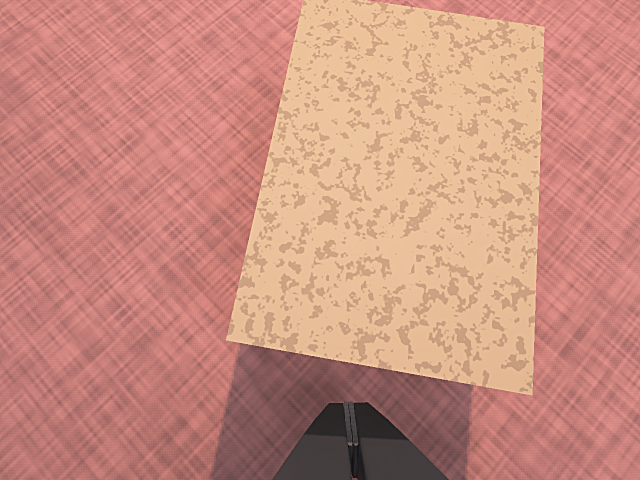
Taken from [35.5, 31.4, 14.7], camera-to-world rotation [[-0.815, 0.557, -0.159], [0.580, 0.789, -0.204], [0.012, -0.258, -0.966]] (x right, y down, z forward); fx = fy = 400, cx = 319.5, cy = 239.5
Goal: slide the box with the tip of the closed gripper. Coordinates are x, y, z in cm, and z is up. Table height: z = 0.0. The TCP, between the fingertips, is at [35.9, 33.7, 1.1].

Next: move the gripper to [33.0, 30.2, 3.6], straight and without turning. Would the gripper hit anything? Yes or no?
Yes

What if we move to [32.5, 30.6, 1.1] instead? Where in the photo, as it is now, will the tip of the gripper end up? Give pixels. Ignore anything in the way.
[373, 276]

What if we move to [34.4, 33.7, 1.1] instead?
[384, 388]

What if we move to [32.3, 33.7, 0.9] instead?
[433, 348]
